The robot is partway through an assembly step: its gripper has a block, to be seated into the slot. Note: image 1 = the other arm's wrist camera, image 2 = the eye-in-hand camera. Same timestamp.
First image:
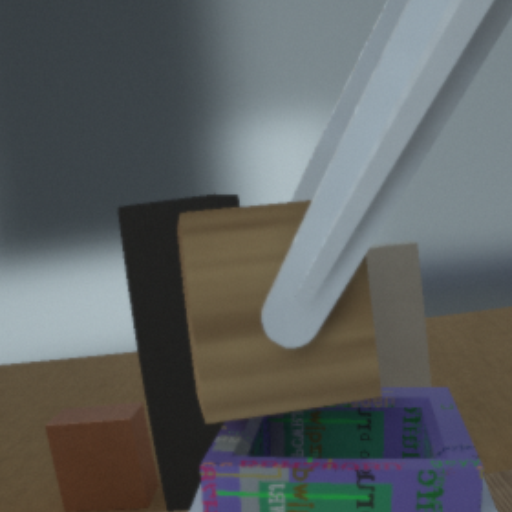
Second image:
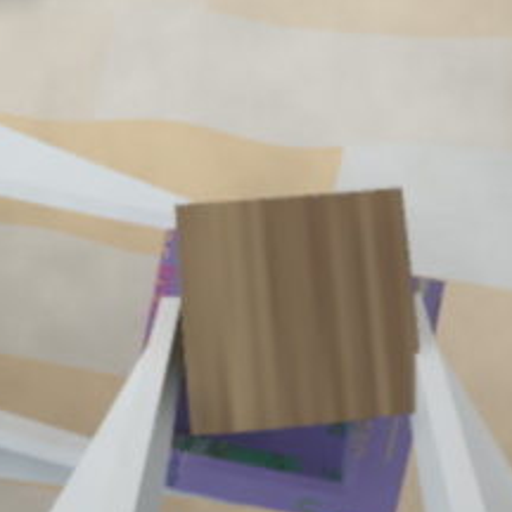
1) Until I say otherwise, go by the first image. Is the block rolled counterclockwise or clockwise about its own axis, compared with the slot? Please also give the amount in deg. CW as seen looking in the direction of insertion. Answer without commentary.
counterclockwise, 16.1°
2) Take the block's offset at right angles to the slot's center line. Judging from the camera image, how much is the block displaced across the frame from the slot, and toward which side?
13.2 mm toward the left
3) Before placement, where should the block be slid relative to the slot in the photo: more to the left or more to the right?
It should be slid more to the right.
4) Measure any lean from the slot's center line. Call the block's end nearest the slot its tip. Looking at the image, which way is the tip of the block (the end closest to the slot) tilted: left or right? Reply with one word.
right
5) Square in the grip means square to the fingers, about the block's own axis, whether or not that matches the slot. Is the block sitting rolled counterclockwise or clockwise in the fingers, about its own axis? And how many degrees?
counterclockwise, 4.5°
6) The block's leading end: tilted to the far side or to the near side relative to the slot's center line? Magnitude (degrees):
near side, 6.1°
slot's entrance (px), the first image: x=342, y=424
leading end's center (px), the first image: x=281, y=397
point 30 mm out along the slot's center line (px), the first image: x=343, y=286
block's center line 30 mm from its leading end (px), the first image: x=264, y=257
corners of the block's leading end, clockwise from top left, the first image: x=197, y=395, x=339, y=375, x=382, y=396, x=205, y=424
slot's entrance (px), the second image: x=269, y=380
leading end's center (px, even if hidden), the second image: x=278, y=317
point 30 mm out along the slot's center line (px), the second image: x=260, y=405
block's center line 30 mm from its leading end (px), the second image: x=293, y=312
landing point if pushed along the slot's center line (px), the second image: x=279, y=315
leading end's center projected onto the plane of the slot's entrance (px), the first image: x=281, y=423
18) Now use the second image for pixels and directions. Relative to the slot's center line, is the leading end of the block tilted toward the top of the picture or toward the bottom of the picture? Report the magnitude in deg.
down, 5.7°
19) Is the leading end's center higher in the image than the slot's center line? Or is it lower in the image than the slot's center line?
higher
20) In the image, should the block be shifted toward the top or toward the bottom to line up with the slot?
Toward the bottom
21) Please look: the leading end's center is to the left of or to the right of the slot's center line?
right
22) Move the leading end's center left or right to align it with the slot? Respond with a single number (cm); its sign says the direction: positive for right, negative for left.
-0.20
